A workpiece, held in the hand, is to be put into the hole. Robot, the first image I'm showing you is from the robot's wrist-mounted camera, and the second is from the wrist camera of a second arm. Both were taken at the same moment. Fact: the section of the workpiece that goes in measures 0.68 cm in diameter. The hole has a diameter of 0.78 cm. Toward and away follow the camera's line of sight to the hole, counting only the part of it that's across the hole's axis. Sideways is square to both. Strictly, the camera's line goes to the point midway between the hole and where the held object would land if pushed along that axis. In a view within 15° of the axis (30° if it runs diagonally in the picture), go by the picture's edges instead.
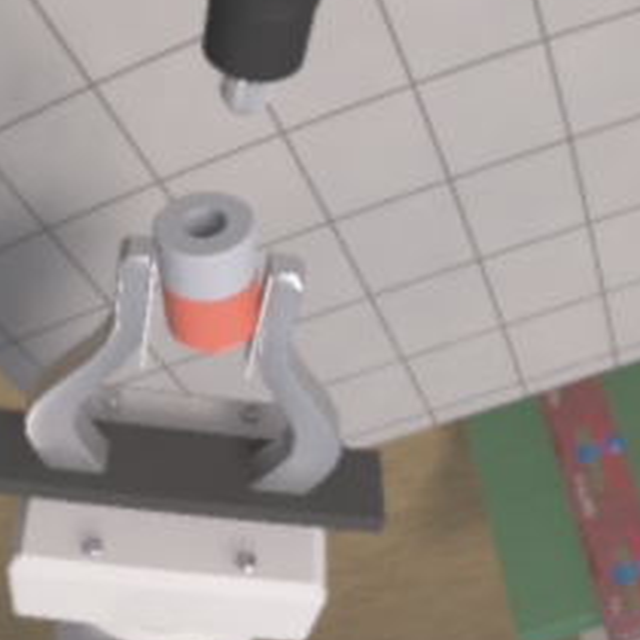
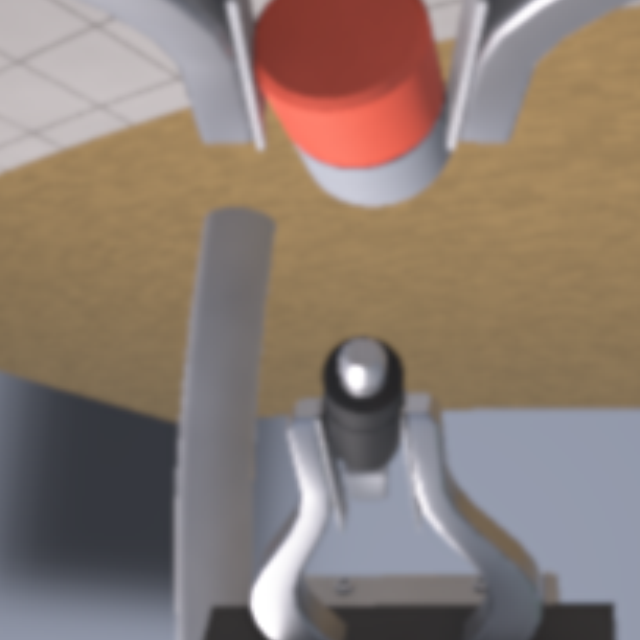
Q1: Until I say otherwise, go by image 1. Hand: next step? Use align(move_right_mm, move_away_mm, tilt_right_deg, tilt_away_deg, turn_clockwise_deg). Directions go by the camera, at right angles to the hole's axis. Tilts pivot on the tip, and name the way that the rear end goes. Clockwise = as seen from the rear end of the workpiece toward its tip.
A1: align(-7.0, 17.4, -9, 7, 0)
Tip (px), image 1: (243, 103)
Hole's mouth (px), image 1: (203, 222)
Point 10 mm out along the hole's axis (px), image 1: (199, 176)
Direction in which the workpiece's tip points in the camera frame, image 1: [-0.18, 0.54, 0.82]
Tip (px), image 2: (362, 354)
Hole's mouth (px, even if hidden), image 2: (379, 139)
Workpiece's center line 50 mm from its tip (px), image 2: (366, 444)
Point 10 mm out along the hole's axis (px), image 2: (392, 174)
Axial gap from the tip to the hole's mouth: 36 mm
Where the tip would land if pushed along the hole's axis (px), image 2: (303, 277)
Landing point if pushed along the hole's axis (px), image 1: (251, 292)
